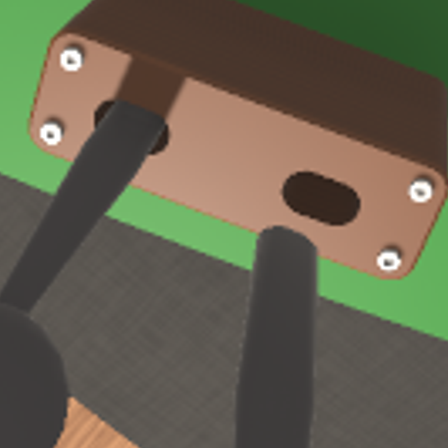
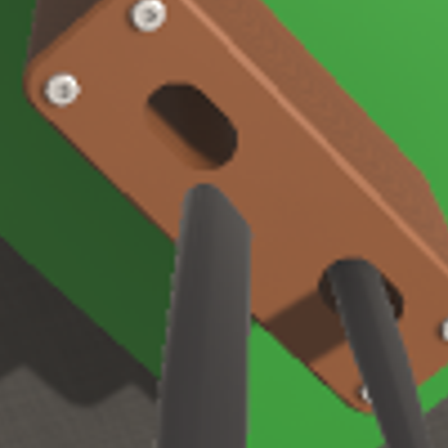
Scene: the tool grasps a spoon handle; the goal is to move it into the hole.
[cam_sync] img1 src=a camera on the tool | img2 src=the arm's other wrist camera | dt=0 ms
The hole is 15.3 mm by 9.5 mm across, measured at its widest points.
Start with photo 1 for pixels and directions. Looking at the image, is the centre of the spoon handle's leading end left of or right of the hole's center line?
left
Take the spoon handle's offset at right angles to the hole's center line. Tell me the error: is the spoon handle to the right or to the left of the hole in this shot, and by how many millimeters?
To the left, 4 millimeters
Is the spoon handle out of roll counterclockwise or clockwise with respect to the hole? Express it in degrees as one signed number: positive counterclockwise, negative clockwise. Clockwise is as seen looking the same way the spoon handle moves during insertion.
-3
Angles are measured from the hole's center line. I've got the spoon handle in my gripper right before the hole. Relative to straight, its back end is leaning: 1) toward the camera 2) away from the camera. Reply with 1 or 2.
1
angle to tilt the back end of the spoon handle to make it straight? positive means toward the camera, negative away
-3°
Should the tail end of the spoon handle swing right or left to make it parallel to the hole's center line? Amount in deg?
5° left
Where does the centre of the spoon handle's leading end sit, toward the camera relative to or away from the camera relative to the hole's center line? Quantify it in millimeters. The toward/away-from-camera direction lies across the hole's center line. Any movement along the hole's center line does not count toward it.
1 mm toward
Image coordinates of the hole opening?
(321, 198)
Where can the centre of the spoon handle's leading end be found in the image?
(288, 236)
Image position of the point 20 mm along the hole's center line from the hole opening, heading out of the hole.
(309, 250)
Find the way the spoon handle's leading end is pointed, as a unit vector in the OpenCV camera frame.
[0.01, -0.30, 0.95]
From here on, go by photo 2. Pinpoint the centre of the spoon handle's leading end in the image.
(218, 204)
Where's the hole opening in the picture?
(191, 127)
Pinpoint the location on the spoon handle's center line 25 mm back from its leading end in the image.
(211, 301)
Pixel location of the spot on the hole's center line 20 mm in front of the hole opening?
(198, 189)
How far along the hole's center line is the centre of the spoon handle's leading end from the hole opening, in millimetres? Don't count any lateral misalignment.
18 mm
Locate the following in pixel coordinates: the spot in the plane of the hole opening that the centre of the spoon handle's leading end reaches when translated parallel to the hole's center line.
(209, 147)
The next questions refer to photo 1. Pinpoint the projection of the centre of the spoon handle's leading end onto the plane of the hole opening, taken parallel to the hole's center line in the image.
(300, 190)
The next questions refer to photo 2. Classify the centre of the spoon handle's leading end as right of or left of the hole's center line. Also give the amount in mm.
2 mm right
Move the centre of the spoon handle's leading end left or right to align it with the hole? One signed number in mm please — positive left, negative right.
2
